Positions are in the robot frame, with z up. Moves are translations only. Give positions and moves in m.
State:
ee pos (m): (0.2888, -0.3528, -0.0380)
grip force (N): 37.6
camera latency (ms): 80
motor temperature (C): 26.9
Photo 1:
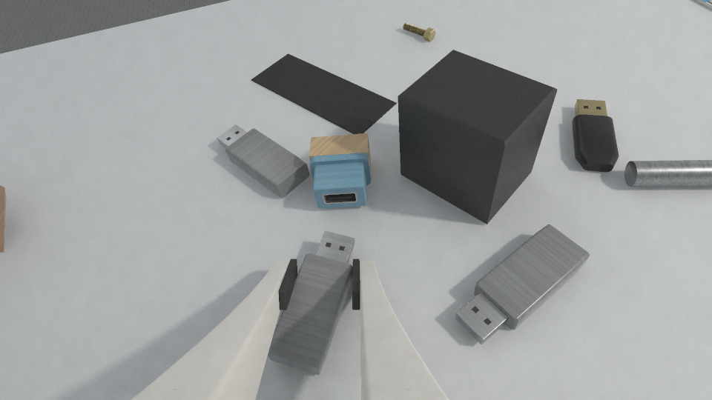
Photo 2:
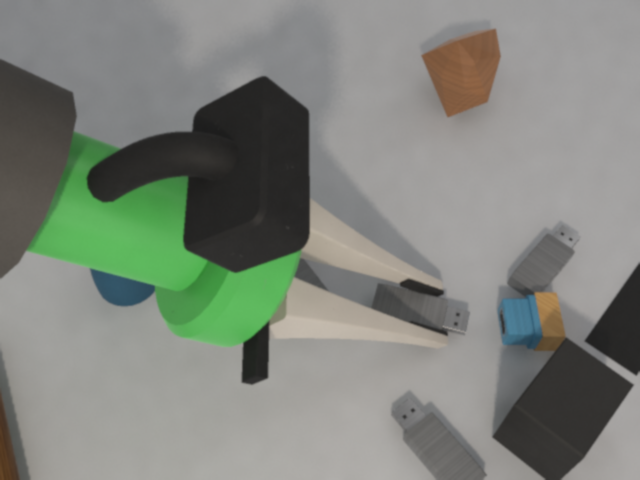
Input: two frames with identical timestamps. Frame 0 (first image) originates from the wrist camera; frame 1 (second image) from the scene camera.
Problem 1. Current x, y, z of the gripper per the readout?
(0.2888, -0.3528, -0.0380)

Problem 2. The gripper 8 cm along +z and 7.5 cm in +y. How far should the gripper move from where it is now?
(0.0000, 0.0750, 0.0800)
